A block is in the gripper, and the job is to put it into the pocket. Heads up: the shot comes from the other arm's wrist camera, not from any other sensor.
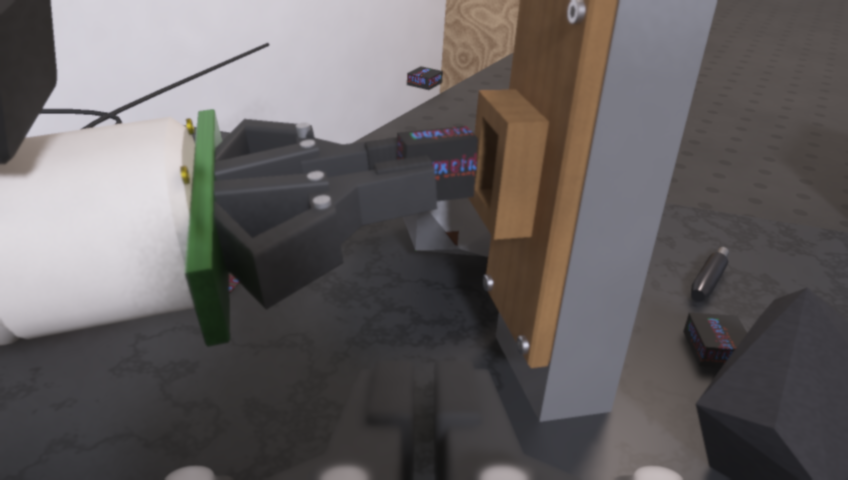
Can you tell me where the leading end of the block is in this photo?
(470, 161)

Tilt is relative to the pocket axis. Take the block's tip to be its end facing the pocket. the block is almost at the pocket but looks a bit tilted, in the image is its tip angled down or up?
its tip is angled up.

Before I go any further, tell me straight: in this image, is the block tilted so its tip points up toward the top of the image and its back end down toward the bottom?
Yes

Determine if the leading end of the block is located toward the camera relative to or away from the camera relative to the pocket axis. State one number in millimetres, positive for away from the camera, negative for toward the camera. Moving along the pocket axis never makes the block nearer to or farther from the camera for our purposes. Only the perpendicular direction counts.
+1.7

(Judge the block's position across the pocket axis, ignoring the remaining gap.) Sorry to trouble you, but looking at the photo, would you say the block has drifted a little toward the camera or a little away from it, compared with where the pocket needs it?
away

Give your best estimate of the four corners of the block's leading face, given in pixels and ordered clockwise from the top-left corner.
(466, 125), (478, 137), (474, 196), (462, 183)

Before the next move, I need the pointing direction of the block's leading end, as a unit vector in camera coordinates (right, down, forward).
[0.95, -0.14, 0.28]

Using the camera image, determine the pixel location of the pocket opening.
(486, 164)

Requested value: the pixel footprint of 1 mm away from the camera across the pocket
1.0

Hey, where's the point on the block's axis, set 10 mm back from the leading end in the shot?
(440, 164)

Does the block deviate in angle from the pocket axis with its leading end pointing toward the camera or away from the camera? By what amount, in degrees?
away, 3.3°

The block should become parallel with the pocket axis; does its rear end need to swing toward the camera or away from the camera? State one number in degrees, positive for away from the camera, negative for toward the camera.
+3.3

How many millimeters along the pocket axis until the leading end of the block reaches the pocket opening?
4.7 mm

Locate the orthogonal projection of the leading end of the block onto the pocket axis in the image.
(472, 164)

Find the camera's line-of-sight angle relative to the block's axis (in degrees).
69.3°

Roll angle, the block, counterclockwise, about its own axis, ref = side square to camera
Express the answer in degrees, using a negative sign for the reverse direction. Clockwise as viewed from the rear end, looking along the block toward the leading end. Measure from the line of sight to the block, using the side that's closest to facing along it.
-26.4
